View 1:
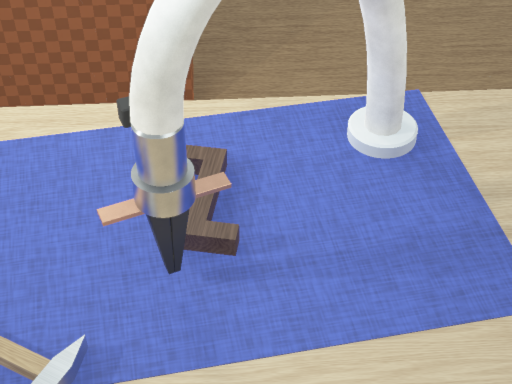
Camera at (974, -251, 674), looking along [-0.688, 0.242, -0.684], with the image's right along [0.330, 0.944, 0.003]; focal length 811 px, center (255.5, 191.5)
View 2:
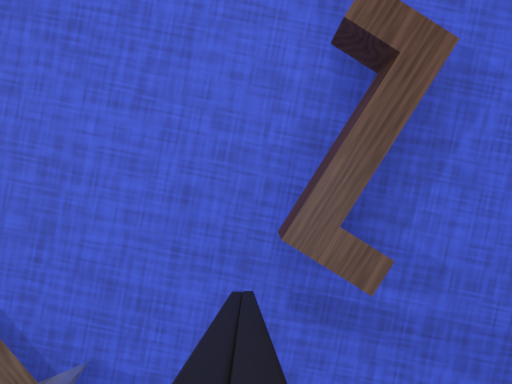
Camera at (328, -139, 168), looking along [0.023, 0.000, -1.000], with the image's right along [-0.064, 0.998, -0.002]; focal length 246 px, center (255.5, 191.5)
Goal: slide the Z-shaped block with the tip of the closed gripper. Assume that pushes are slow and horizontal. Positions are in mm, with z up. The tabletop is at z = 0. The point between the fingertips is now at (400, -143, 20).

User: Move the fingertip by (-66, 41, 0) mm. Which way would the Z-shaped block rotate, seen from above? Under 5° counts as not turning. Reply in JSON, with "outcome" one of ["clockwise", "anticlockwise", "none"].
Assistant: {"outcome": "none"}

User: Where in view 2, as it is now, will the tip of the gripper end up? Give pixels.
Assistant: (317, 200)

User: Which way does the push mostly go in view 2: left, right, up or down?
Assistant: up

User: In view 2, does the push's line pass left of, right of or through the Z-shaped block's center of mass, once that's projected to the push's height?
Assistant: Through it

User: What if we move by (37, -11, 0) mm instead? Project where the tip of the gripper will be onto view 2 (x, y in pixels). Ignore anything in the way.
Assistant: (220, 361)

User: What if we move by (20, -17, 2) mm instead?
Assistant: (211, 337)
